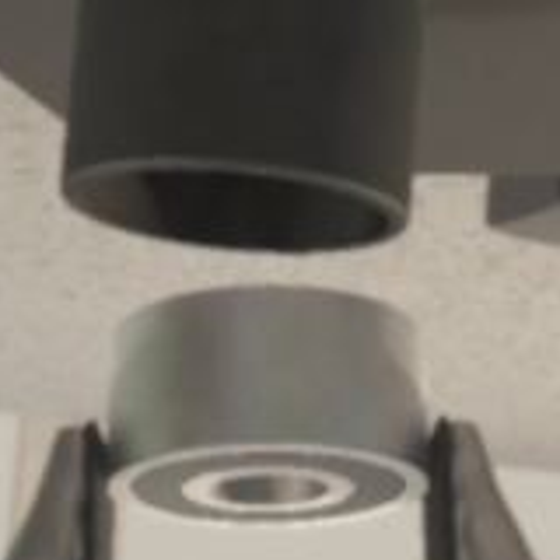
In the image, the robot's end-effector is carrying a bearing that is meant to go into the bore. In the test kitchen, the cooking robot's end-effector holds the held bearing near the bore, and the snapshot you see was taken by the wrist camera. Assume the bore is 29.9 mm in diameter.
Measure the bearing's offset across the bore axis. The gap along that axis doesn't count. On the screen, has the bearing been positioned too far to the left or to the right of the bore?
It has been positioned too far to the right.
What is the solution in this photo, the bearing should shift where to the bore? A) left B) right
A
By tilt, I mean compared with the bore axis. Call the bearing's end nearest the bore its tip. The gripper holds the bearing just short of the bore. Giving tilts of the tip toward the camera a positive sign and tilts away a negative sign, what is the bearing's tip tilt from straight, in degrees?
-12.6°
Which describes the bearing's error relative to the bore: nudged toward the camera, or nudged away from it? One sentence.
It's nudged toward the camera.
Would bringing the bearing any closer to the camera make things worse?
Yes
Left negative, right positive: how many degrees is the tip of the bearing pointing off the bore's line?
-4.8°
